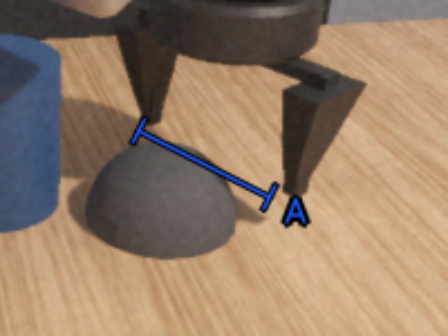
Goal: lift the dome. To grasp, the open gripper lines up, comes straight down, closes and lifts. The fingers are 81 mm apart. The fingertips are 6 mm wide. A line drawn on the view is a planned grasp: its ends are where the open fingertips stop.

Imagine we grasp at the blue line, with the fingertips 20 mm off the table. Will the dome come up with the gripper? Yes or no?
No
